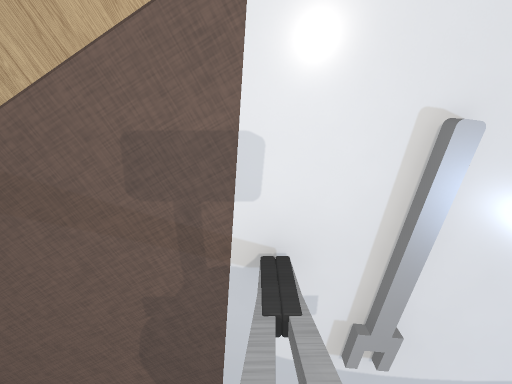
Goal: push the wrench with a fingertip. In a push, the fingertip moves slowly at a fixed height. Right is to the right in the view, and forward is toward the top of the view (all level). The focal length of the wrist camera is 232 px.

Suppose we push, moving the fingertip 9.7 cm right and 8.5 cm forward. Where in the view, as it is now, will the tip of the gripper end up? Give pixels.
(491, 112)

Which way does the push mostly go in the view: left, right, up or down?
right

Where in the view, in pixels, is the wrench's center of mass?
(400, 277)

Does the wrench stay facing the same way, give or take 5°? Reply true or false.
false
